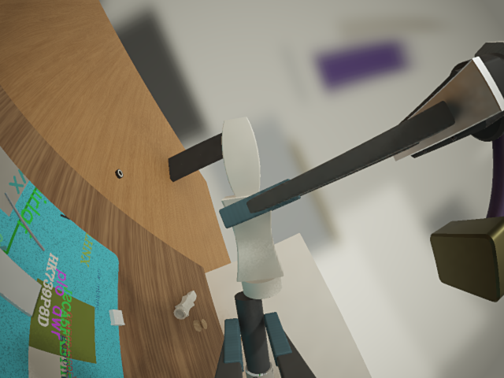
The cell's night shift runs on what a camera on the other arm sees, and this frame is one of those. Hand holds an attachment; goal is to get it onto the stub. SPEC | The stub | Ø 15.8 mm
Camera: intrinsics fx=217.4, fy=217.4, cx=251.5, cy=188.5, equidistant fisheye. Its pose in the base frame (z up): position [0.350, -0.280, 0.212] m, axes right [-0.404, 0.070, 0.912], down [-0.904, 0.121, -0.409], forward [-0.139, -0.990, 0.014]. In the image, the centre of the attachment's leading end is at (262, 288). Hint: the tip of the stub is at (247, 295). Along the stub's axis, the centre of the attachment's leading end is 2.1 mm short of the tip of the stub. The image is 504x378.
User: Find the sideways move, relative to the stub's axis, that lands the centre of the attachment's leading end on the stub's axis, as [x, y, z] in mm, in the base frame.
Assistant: [3.3, 2.3, -8.7]

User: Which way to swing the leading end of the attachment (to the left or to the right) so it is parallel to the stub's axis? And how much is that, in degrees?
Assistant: left, 2°

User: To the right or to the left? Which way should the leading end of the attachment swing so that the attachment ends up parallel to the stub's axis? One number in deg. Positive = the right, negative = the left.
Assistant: -2

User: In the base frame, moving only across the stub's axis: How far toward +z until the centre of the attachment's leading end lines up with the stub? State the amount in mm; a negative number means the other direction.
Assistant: -8.7

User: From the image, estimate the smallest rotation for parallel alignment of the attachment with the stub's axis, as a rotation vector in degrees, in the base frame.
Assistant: [2, -2, -9]

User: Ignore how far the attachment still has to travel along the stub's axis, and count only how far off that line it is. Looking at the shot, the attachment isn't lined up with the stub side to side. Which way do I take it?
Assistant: Left

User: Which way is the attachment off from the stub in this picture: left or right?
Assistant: right

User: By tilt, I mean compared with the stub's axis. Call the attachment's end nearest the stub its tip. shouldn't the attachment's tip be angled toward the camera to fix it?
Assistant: yes
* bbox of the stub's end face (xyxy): [234, 289, 261, 300]
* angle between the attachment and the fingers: 73°
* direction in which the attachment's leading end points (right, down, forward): [0.15, 0.98, 0.09]
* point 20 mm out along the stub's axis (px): (243, 263)
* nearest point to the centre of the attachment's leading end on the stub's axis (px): (247, 291)
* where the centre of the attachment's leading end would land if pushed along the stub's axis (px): (263, 291)
